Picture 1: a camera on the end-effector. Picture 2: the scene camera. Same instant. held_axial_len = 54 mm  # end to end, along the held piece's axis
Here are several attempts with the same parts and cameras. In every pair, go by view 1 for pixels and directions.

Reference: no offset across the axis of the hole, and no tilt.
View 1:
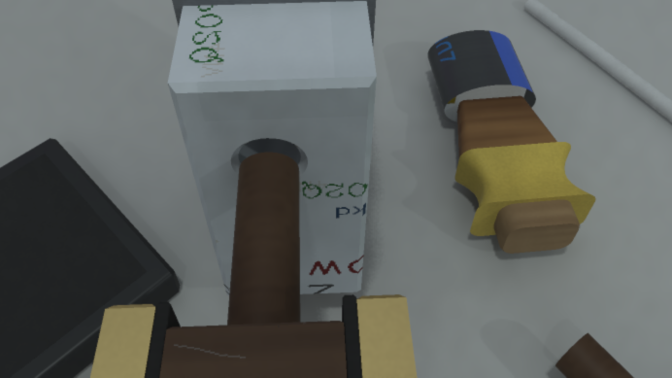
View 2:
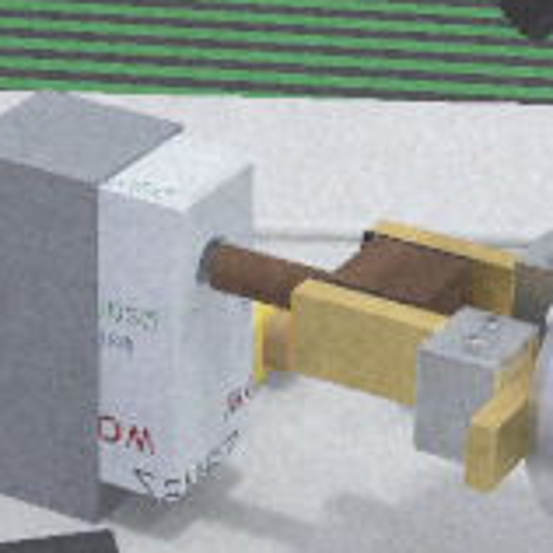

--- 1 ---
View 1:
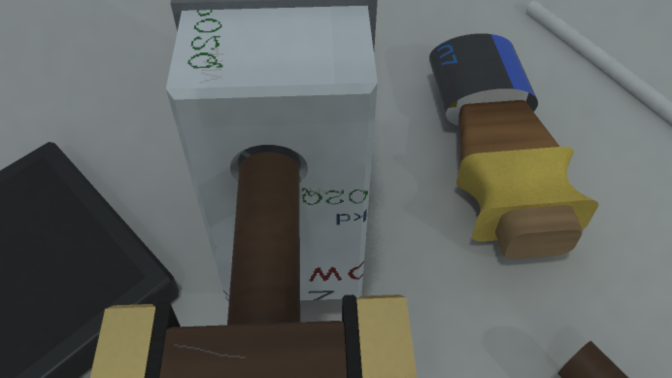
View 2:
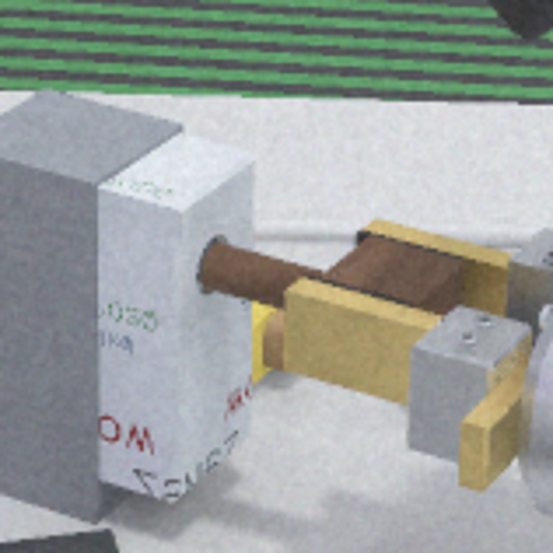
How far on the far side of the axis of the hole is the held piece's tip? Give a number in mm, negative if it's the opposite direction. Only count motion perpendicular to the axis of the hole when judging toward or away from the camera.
0.2
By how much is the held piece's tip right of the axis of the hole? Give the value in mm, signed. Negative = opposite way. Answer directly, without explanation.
0.0
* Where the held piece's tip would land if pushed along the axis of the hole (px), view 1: [269, 170]
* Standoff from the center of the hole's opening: 0.2 mm

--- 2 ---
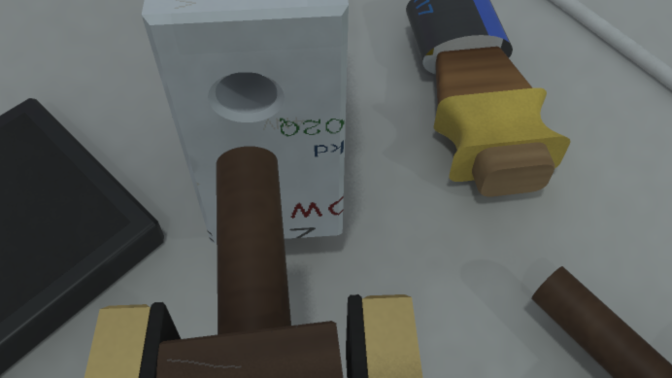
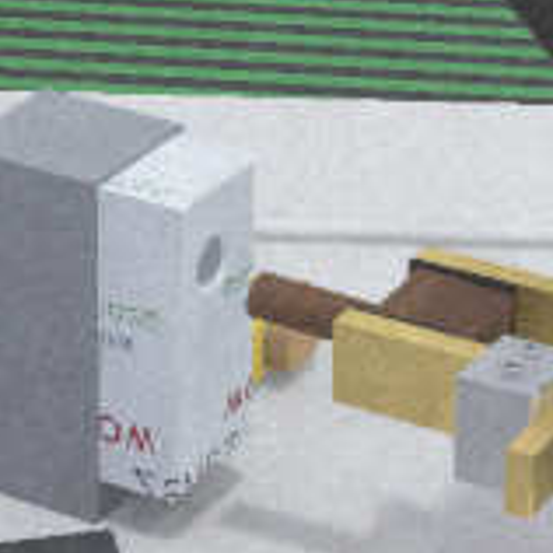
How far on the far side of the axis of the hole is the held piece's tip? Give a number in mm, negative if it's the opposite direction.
3.9
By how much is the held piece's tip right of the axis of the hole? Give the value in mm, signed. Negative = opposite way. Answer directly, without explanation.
0.4
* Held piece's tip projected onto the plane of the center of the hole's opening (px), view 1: [248, 113]
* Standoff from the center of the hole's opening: 11.0 mm

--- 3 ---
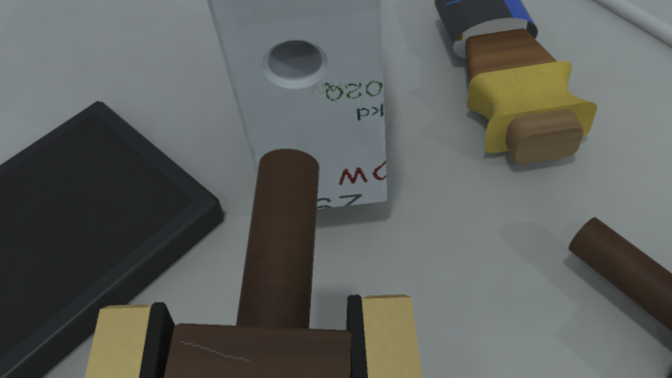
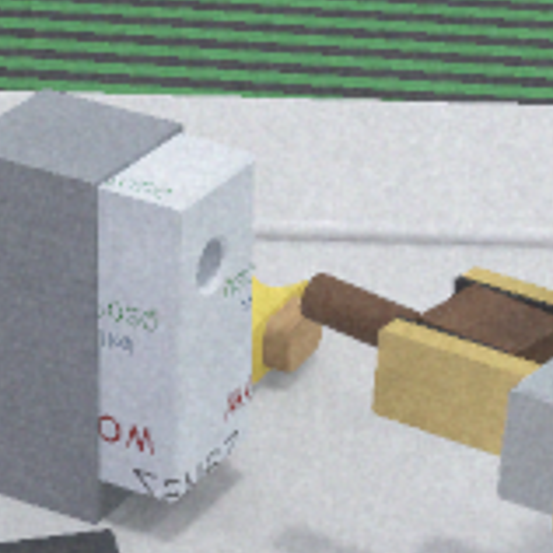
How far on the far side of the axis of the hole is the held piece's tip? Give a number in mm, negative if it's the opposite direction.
-0.3
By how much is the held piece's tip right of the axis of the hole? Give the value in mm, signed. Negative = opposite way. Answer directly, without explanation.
-1.9
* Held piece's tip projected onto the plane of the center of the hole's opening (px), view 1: [285, 64]
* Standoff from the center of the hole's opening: 25.7 mm

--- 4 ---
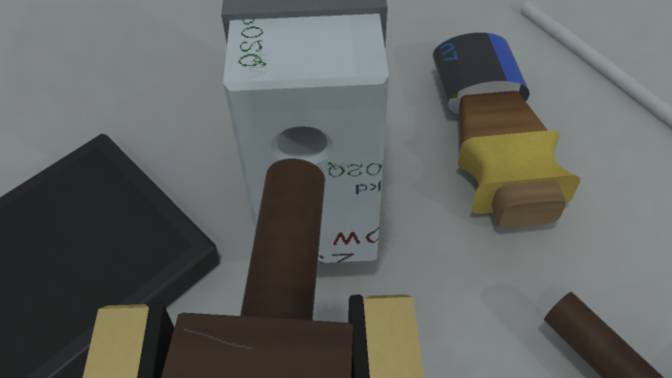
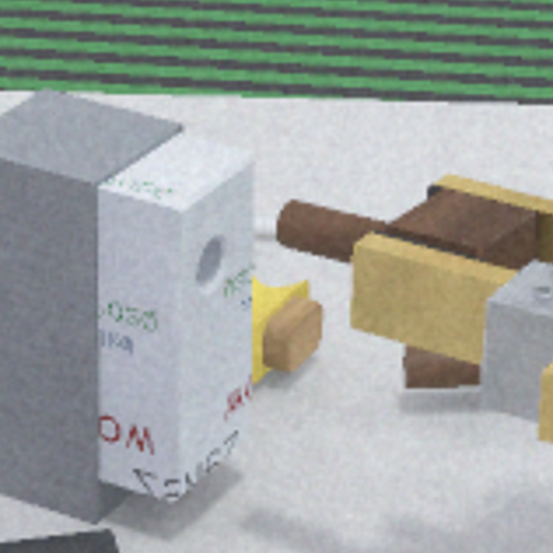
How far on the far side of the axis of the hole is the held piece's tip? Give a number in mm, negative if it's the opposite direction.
-14.7
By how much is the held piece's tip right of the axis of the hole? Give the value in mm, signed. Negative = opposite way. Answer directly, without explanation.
-1.3
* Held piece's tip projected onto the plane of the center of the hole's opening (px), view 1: [295, 98]
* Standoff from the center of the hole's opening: 18.8 mm
